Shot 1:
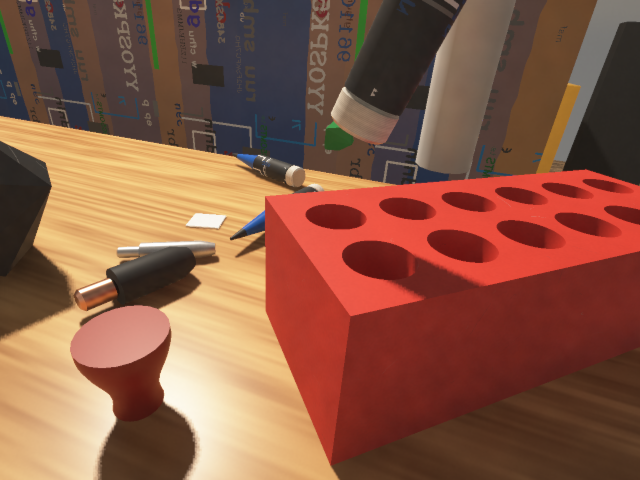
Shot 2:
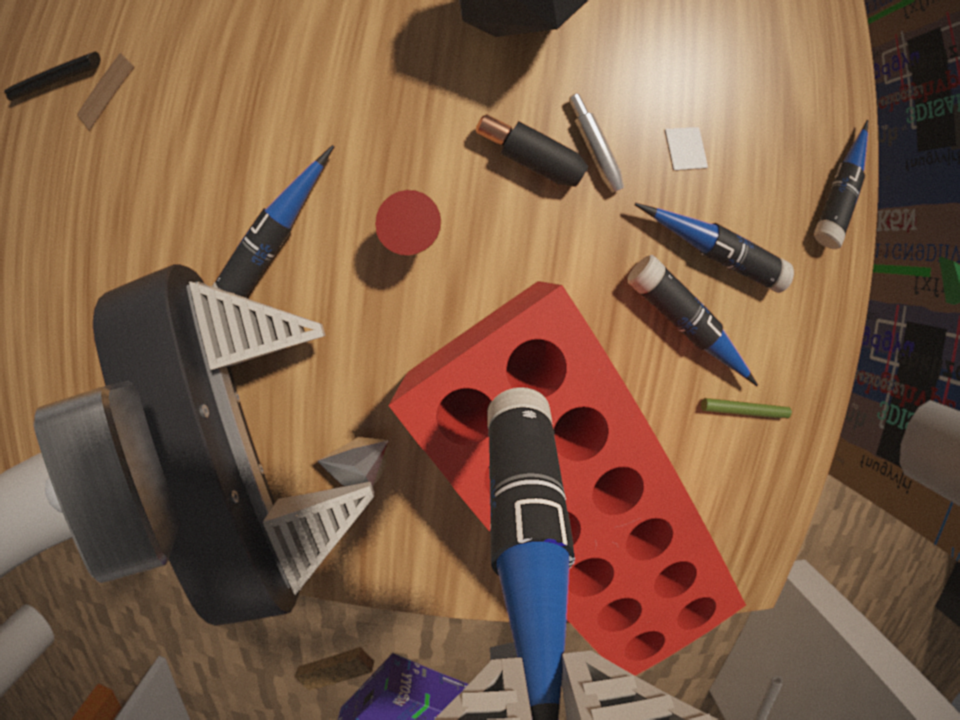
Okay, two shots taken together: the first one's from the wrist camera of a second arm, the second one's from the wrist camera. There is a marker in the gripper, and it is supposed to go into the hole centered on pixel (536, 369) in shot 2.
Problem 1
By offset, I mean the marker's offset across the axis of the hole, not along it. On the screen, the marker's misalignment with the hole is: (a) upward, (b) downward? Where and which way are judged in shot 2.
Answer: (b) downward

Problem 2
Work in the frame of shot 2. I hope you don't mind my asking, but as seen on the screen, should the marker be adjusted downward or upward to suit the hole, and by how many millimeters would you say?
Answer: Upward, 5 mm

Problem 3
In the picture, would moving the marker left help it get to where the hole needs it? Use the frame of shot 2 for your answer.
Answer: No

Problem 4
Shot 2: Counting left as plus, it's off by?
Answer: 9 mm

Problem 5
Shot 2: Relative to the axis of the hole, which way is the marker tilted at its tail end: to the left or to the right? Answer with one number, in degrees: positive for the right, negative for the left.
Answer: -1.6

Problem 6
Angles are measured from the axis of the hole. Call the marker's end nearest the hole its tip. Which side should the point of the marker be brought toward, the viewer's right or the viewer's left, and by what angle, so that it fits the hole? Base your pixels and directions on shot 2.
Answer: The viewer's left, 1.6°

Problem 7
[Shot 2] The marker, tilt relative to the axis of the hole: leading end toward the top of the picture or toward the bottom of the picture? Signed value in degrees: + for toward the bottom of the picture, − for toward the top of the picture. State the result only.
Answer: -21.6
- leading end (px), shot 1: [357, 130]
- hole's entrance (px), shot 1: [336, 215]
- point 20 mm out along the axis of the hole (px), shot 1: [341, 154]
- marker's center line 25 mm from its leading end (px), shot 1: [408, 30]
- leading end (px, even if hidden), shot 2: [518, 410]
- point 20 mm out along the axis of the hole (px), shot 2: [547, 384]
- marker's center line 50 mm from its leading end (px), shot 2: [534, 576]
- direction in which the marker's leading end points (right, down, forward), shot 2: [0.00, -0.54, 0.84]
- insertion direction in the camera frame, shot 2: [-0.03, -0.19, 0.98]
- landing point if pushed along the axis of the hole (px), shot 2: [508, 383]
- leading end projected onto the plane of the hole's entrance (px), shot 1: [346, 230]
